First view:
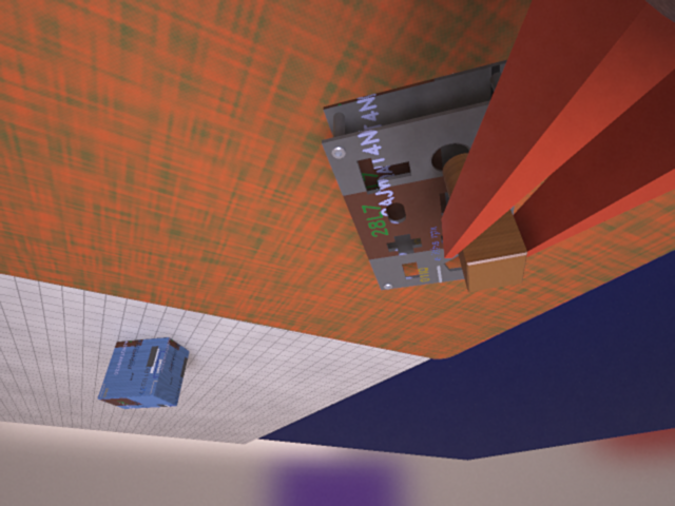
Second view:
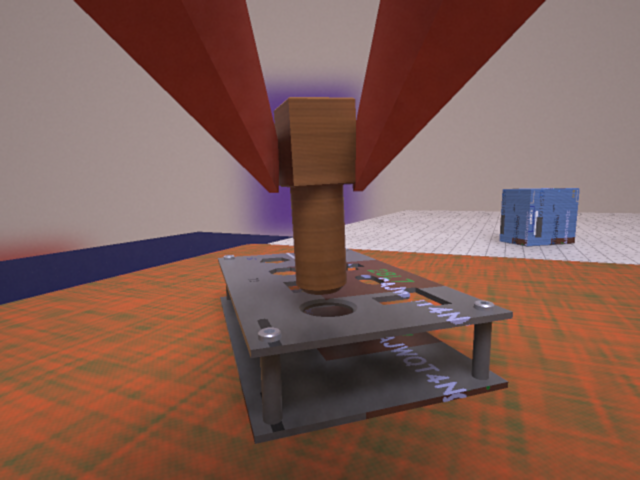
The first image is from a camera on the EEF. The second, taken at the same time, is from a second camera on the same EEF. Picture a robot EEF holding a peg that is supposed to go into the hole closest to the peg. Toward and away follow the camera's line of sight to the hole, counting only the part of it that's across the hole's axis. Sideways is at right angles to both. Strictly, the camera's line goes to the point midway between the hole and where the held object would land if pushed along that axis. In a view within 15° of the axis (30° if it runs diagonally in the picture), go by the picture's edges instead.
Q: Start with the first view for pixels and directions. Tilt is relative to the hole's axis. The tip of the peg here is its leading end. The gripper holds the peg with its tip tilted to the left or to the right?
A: The tip is tilted to the left.

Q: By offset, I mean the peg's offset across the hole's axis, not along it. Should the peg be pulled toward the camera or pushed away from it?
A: pushed

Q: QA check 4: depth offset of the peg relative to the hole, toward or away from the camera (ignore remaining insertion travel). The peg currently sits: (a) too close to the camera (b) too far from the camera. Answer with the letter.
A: a

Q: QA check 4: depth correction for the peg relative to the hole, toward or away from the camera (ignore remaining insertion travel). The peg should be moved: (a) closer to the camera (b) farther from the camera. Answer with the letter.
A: b

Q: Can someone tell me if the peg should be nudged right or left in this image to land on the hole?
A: It should be nudged left.

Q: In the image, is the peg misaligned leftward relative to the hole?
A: No
